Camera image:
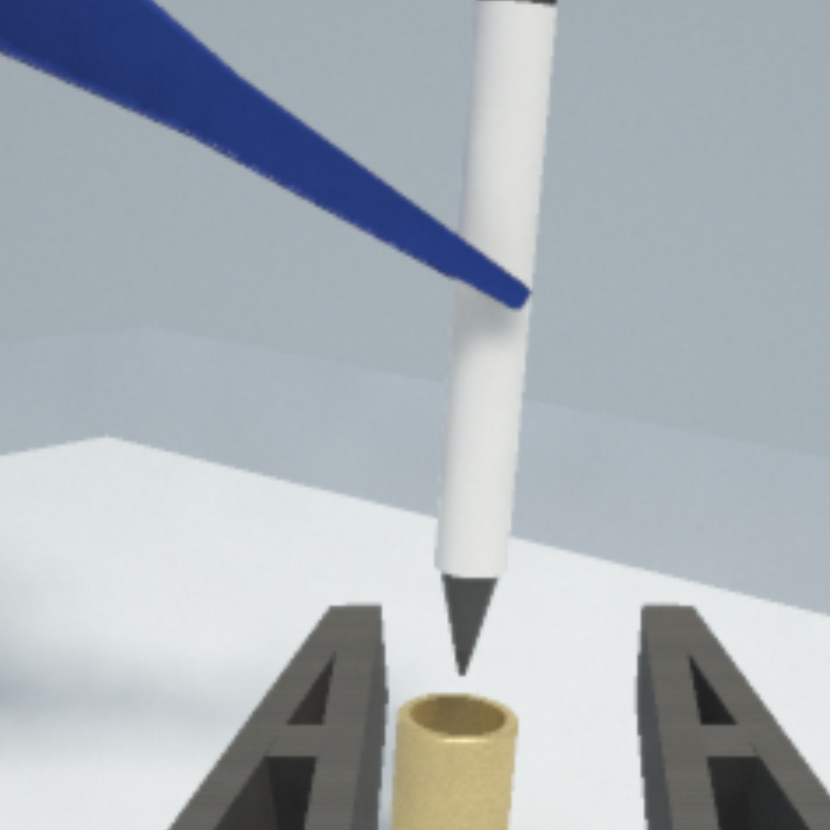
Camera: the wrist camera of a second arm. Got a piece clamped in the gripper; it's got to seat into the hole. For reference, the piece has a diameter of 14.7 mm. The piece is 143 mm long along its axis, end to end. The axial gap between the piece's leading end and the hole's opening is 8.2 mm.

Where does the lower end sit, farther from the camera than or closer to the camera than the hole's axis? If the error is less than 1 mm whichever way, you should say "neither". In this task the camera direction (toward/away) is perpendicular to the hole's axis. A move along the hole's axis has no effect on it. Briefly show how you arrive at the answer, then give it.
Lower end at (461, 674), hole at (458, 715)
Gap along the axis ≈ 8.2 mm
Pushed straight in, it lands at (458, 711)
Its miss has a component of 4.6 px farther from the camera
Scale that way ≈ 1.92 px/mm
Offset = 4.6 / 1.92 = 2.4 mm
Final answer: farther
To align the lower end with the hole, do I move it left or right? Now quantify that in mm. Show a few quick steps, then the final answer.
Lower end at (461, 674), hole at (458, 715)
Gap along the axis ≈ 8.2 mm
Pushed straight in, it lands at (458, 711)
Its miss has a component of 0.2 px right
Scale that way ≈ 4.81 px/mm
Offset = 0.2 / 4.81 = 0.0 mm
Final answer: 0.0 mm
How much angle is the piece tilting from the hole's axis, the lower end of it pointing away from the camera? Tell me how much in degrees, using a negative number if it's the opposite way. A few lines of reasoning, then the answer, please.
If it were straight, the piece would be seen about 68° from end-on
It's seen about 68° from end-on
Its back end leans 68 - 68 = 0°
Final answer: 0
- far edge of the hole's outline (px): (459, 697)
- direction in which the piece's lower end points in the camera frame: [-0.09, 0.95, 0.31]
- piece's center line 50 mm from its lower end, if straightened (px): (481, 437)
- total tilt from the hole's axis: 0 degrees
